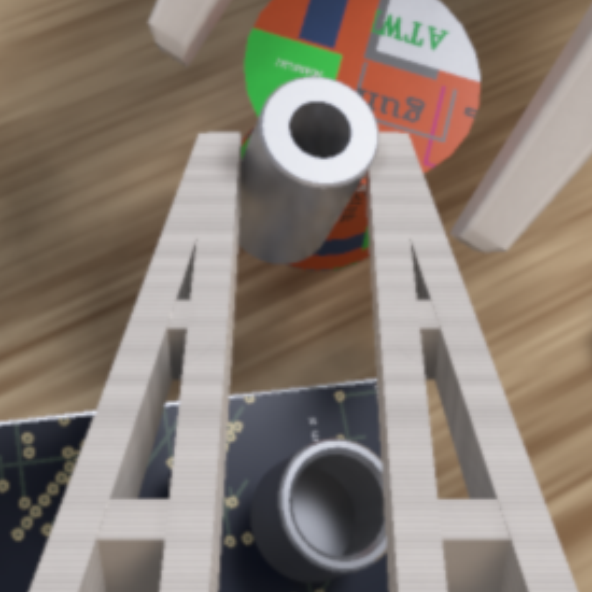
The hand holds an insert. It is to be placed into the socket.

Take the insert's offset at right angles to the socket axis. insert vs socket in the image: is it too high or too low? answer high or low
high

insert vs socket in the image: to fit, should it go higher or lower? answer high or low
low

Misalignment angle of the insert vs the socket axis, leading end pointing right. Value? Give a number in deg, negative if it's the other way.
9

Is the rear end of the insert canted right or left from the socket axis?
left

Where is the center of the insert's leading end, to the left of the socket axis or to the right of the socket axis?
left

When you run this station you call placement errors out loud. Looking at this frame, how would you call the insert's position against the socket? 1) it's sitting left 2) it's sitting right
1

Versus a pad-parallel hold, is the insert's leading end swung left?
yes

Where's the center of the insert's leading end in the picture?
(278,213)

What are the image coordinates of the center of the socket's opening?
(341,503)

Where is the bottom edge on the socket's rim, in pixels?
(342,555)

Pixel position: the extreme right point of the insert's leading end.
(330,218)

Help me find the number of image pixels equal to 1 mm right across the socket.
7.2

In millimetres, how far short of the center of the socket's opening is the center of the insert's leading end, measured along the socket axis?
24.9 mm

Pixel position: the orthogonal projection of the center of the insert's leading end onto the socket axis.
(427,465)

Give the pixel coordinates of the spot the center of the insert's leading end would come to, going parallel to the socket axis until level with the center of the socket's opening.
(214,282)
